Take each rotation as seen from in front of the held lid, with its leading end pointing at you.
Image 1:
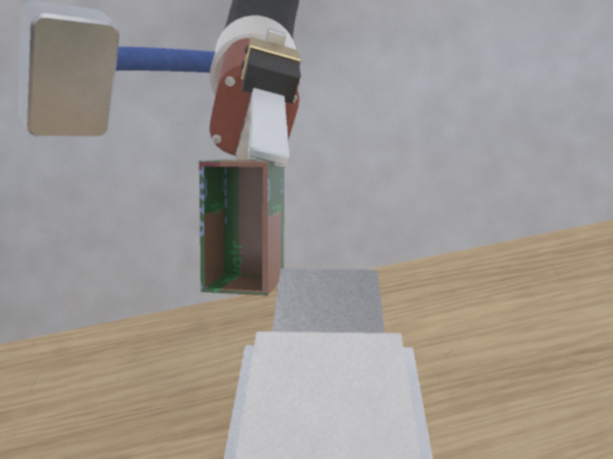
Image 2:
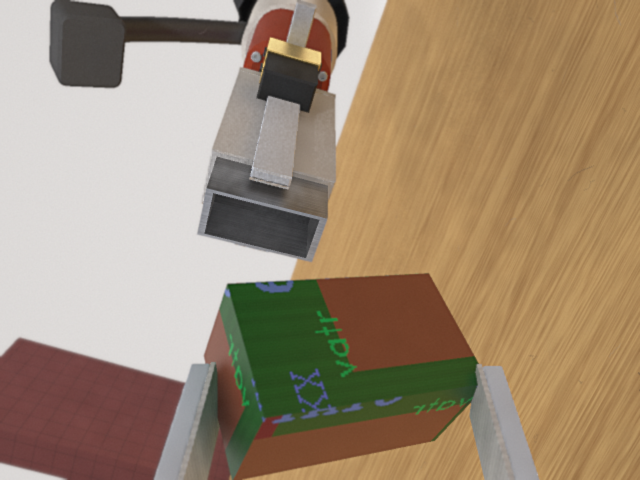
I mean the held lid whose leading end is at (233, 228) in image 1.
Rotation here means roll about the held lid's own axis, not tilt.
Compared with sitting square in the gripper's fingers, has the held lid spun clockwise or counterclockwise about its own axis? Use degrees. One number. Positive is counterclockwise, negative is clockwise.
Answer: 21
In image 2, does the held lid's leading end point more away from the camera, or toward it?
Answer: Away
